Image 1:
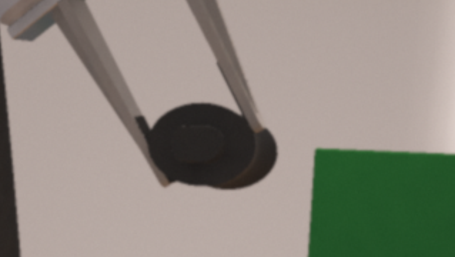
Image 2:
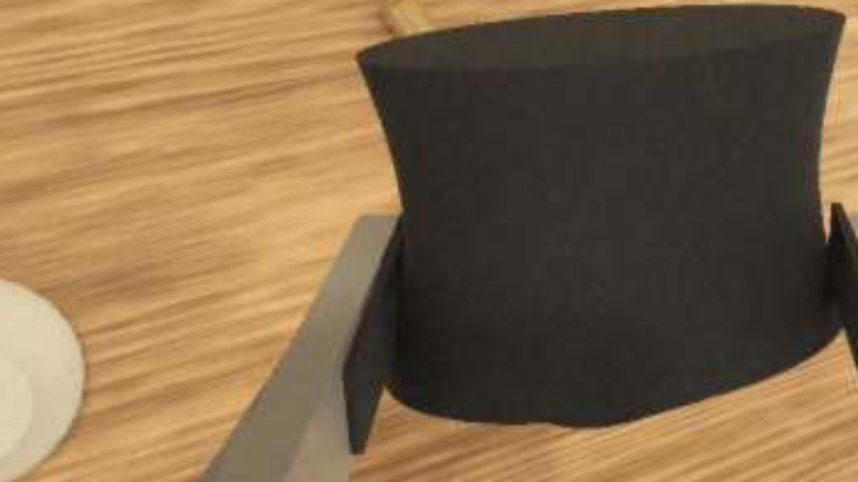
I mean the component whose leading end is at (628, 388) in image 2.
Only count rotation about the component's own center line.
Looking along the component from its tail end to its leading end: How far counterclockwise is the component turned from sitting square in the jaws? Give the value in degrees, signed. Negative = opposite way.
30

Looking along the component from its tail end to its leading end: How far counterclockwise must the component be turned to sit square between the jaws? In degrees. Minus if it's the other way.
-30

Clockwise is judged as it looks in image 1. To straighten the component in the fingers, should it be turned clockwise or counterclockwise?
Counterclockwise
